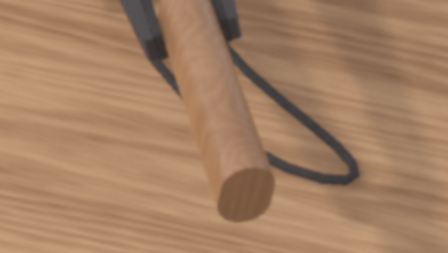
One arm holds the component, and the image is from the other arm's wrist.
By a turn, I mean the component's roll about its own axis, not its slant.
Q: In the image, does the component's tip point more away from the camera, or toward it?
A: Toward
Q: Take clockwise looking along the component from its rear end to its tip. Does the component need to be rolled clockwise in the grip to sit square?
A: Yes
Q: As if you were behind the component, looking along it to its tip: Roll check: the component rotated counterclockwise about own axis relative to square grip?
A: Yes
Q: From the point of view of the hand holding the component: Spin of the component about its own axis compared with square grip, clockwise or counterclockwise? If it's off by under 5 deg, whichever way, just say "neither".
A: Counterclockwise
